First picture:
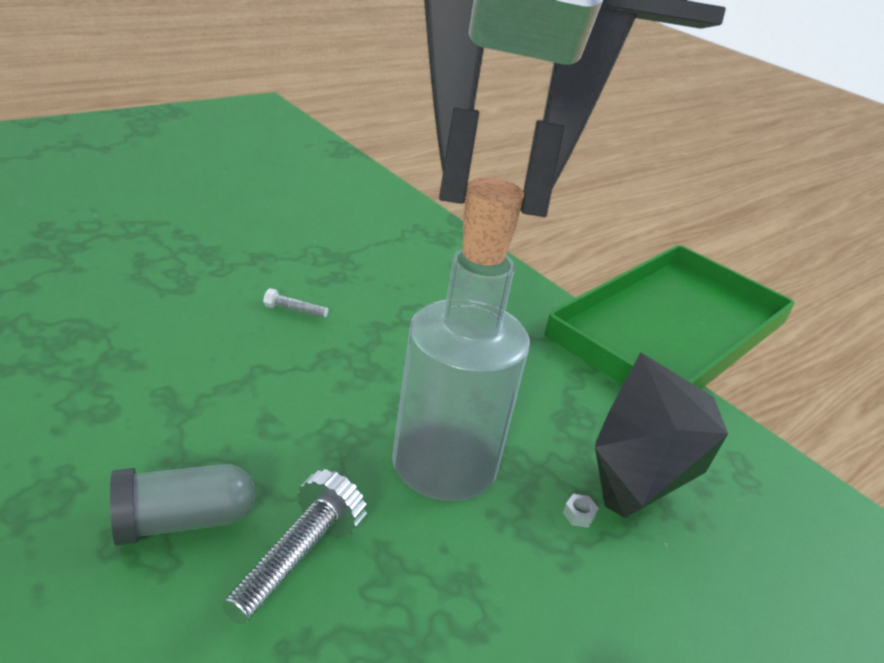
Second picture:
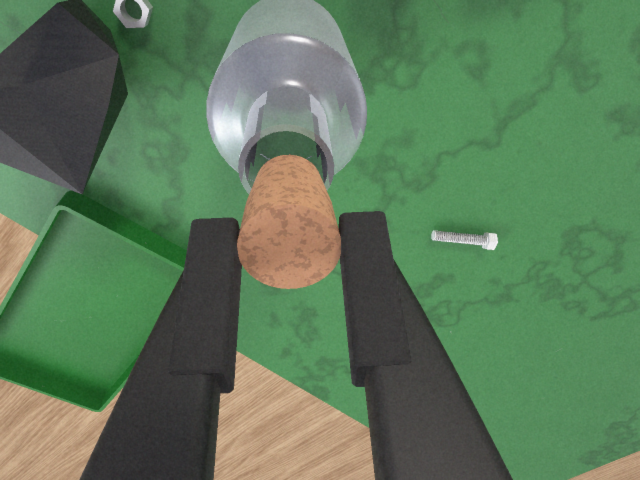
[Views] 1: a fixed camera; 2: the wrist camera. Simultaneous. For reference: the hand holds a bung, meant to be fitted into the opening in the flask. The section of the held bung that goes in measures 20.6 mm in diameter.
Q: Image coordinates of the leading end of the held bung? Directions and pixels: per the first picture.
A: [483, 254]
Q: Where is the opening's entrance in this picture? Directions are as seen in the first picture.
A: [484, 262]
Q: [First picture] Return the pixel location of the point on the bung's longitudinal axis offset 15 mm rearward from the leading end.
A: [490, 220]
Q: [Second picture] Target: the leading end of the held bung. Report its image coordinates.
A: [288, 185]
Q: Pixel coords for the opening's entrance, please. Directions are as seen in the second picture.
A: [286, 170]
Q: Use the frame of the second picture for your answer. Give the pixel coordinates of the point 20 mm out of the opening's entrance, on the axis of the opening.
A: [285, 212]
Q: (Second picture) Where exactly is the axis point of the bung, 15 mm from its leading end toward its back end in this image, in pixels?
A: [289, 216]
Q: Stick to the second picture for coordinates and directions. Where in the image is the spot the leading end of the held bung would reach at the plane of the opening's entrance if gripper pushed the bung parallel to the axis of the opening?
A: [288, 182]
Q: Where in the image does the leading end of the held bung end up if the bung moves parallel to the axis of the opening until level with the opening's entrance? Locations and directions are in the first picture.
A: [483, 257]
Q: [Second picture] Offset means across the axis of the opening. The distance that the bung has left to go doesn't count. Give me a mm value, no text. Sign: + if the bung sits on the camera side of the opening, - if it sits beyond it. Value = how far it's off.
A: -3.4
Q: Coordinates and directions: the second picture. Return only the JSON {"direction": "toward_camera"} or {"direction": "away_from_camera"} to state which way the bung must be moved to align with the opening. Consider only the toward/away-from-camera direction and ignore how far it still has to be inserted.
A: {"direction": "toward_camera"}
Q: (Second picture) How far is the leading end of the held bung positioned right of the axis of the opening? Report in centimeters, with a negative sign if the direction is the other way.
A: +0.06
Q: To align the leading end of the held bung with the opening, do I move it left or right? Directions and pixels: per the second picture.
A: left
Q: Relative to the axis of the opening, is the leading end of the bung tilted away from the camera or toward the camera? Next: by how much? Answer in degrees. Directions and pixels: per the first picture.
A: away, 1°
